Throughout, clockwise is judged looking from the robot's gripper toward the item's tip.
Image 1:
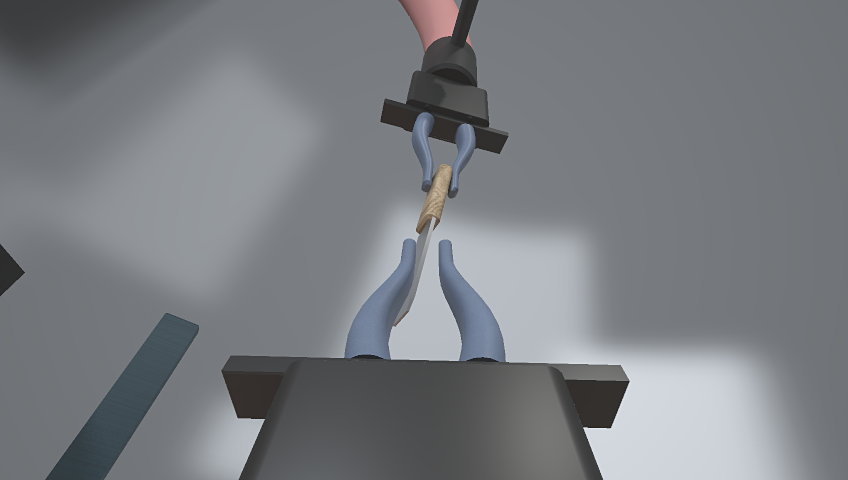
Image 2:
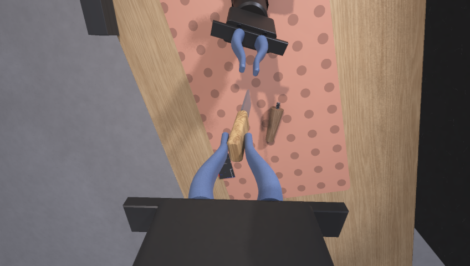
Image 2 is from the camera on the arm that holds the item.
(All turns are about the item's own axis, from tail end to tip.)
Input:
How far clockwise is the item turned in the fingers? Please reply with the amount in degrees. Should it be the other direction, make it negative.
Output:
-11
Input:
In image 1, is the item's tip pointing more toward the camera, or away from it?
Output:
Toward
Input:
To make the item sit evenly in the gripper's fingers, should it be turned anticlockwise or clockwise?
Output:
Clockwise
